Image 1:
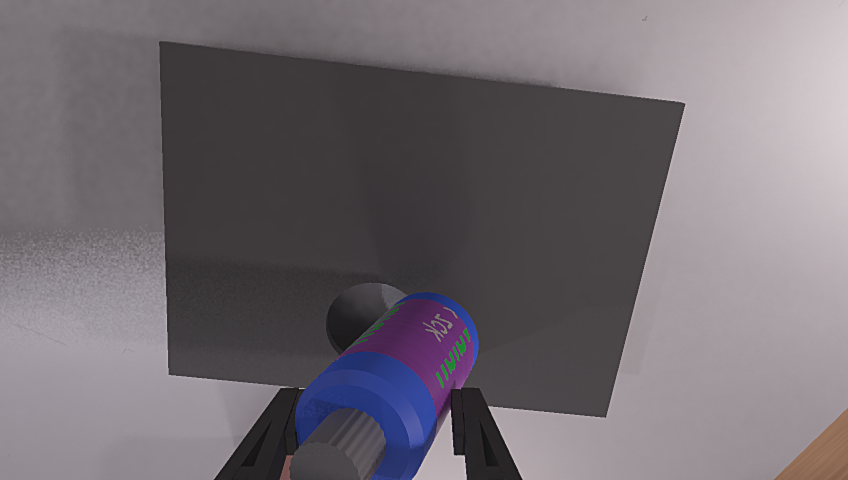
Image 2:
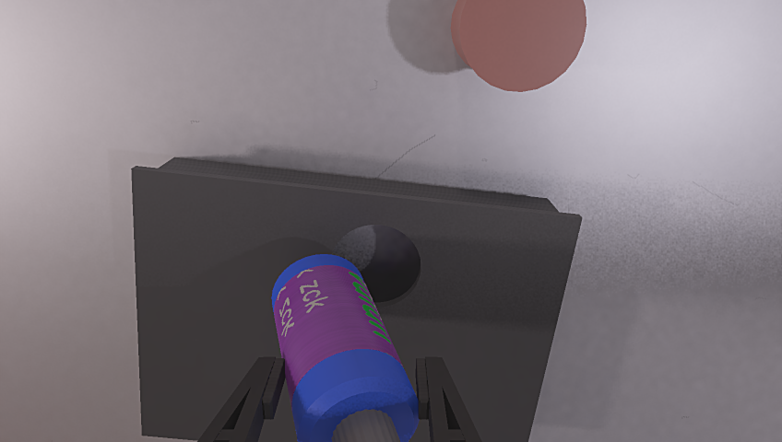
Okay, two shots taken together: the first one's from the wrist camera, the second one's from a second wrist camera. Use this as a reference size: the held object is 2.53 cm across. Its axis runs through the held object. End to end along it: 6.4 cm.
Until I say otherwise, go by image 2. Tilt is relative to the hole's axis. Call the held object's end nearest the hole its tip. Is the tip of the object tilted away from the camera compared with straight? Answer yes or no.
no
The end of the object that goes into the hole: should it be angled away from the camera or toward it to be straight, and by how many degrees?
Away from the camera, 4°
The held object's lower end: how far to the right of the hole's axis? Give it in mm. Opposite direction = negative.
-15.1
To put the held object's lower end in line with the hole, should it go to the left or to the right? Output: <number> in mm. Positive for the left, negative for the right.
-15.1
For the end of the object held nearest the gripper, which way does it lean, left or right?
right
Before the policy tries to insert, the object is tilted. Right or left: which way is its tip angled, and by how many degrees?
Left, 17 degrees
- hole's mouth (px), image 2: (375, 267)
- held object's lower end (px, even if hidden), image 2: (317, 290)
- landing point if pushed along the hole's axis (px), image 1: (431, 318)
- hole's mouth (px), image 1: (373, 326)
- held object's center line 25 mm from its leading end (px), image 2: (335, 347)
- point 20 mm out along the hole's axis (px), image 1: (367, 365)
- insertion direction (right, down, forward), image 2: [0.00, -0.34, 0.94]
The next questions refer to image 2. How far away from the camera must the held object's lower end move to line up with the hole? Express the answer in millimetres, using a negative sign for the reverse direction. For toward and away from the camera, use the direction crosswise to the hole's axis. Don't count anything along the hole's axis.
-5.1
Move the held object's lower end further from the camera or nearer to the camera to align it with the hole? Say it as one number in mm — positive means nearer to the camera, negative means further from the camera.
5.1
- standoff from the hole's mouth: 10.3 mm
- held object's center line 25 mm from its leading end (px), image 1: (401, 377)
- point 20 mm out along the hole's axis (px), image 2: (373, 299)
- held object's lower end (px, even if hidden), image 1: (431, 337)
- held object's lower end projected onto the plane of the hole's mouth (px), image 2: (321, 274)
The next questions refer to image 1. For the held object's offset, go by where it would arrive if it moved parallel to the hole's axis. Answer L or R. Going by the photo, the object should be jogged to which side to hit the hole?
L
